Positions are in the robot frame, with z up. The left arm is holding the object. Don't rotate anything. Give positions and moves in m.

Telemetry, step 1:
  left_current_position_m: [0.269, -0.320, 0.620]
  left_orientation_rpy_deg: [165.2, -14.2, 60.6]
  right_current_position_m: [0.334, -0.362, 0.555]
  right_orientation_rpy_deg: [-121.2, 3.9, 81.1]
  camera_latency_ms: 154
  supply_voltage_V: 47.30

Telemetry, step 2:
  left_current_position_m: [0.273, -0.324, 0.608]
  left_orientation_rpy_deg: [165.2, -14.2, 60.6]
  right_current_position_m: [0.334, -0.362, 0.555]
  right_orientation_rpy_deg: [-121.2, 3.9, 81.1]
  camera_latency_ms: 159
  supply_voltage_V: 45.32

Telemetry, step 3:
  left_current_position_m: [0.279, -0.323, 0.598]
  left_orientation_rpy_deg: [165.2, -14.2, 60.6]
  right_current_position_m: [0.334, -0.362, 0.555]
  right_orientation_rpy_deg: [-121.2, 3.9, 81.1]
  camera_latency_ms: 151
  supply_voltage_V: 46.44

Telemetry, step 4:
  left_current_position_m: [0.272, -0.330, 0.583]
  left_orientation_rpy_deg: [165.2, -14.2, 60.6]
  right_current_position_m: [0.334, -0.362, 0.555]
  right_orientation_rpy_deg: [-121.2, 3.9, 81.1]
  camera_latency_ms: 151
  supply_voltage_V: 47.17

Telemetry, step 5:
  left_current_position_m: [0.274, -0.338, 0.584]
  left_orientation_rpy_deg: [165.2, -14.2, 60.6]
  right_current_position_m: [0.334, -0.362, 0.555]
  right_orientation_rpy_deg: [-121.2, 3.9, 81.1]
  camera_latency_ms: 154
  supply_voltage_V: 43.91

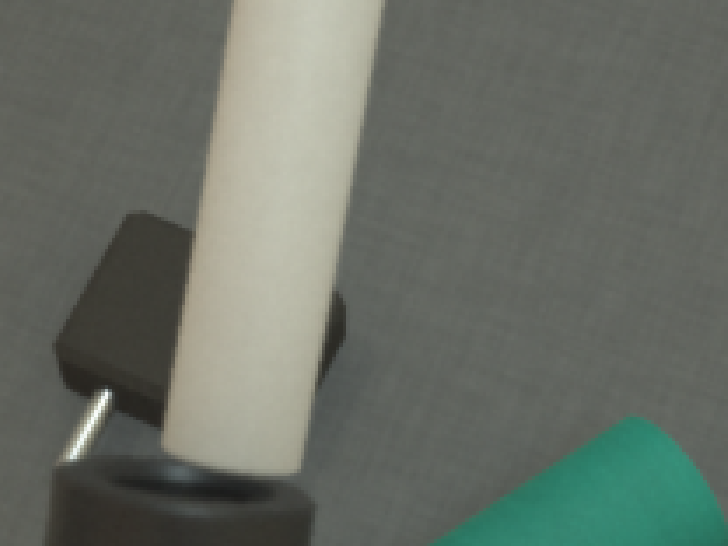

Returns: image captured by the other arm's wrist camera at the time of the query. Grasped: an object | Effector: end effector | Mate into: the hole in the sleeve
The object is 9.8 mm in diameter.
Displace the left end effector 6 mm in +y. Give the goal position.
[0.274, -0.332, 0.584]
